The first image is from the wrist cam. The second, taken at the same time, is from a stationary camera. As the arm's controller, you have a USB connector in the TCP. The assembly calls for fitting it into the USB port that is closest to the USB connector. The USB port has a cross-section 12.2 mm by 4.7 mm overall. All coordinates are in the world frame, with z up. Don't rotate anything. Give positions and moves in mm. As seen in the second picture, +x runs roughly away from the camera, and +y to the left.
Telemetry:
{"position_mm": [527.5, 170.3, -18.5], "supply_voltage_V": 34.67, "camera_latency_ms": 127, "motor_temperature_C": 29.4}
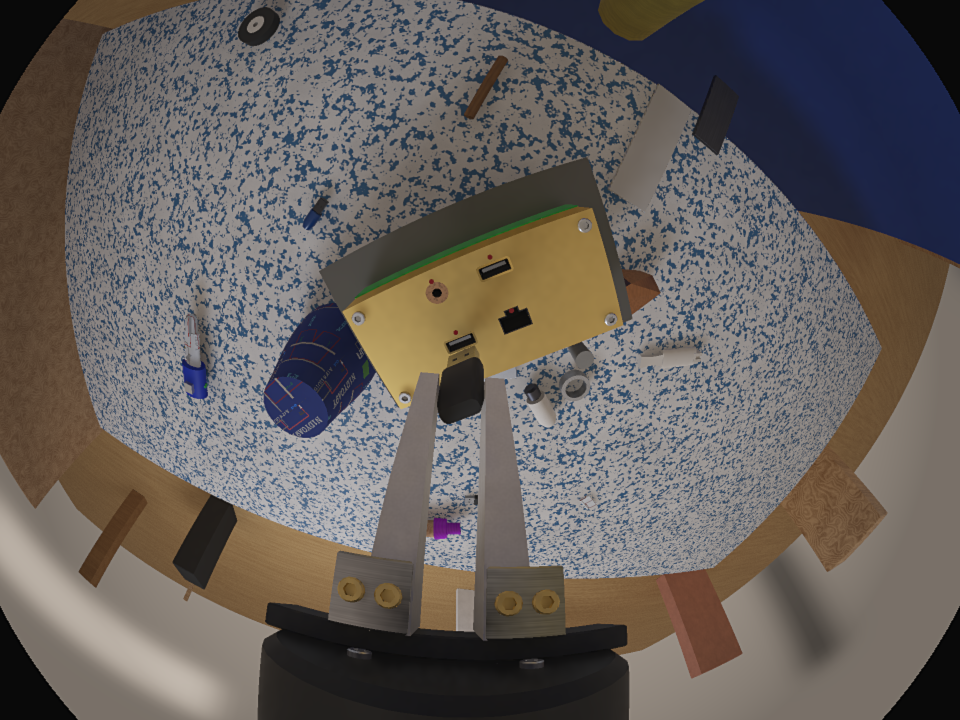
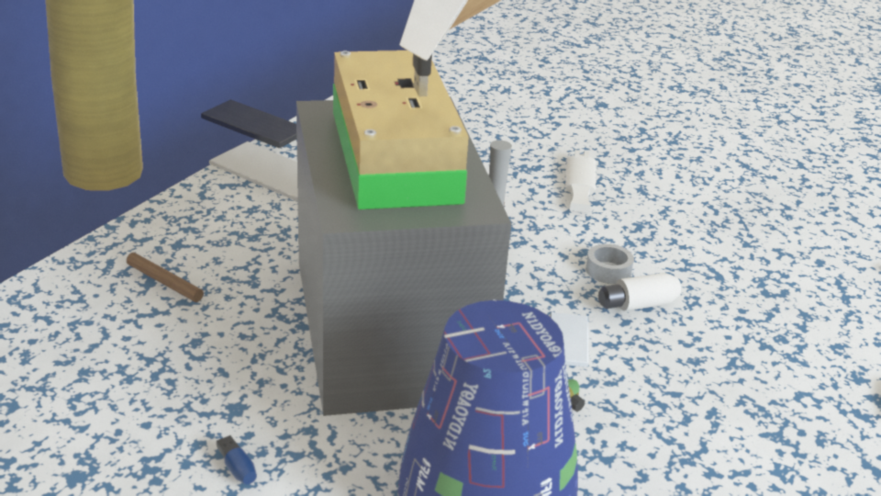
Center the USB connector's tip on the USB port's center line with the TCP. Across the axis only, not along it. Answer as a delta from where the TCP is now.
[-0.7, 2.9, 0.0]
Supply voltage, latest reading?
34.67 V
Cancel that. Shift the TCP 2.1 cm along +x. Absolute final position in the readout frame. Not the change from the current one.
[548.5, 170.3, -18.5]
